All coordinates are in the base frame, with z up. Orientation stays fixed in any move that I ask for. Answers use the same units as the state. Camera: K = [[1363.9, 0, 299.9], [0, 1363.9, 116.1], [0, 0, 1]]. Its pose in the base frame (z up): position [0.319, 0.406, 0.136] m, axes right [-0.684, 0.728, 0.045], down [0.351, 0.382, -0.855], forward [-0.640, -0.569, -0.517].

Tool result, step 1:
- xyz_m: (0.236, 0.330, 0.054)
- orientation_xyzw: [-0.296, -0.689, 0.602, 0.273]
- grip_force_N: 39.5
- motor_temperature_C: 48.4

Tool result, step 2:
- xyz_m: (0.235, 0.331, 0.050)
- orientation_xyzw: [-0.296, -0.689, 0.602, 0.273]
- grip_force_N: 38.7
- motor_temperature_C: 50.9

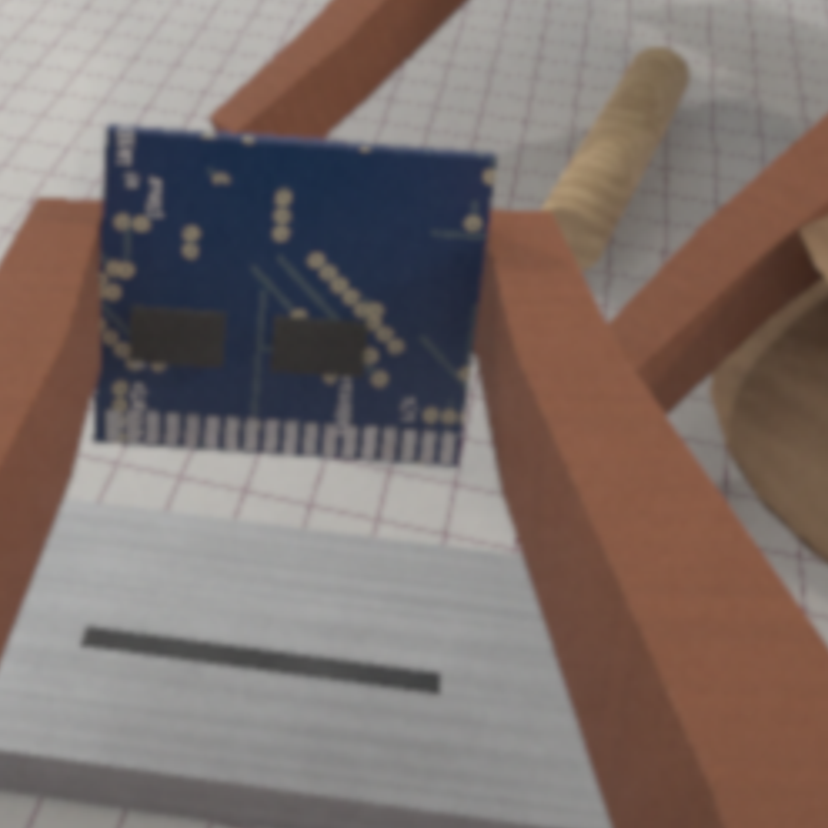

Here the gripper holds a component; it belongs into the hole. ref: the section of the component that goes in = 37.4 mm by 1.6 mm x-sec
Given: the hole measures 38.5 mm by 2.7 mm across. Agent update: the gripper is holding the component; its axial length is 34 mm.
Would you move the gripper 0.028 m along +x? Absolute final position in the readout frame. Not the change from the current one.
(0.263, 0.331, 0.050)
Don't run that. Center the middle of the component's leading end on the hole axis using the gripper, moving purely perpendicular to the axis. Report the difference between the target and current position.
(0.006, 0.004, 0.000)
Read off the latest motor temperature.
50.9 C
